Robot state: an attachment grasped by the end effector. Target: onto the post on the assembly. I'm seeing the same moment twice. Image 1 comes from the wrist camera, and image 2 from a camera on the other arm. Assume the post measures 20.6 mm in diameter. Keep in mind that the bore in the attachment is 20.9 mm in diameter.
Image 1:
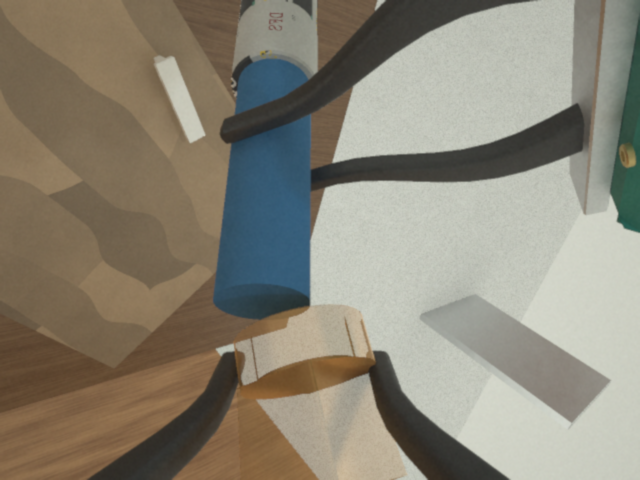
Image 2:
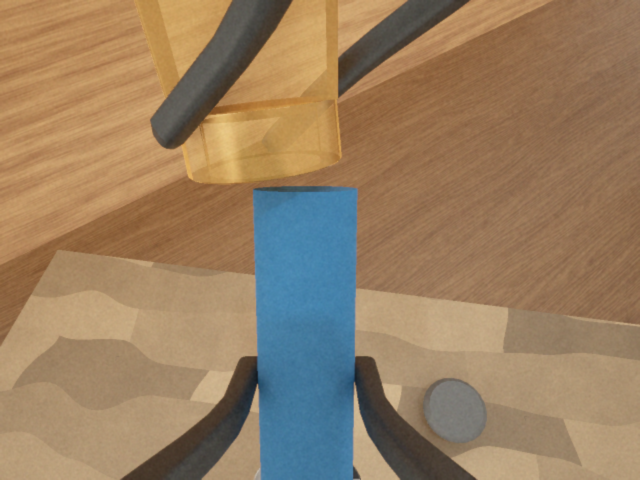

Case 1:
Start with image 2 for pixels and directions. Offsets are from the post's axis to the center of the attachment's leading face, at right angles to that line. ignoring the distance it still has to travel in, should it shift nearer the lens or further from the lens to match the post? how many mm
further from the lens, 4.6 mm

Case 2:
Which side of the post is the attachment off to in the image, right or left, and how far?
Left, 7.4 mm

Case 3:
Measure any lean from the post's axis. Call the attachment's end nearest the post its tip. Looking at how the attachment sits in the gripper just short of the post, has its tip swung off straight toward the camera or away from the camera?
Its tip has swung 10° away from the camera.

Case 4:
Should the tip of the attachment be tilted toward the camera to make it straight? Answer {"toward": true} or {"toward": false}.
{"toward": true}

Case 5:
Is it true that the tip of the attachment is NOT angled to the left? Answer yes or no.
yes

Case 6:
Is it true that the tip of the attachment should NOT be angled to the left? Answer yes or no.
no

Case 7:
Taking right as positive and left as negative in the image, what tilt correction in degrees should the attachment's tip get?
-7°
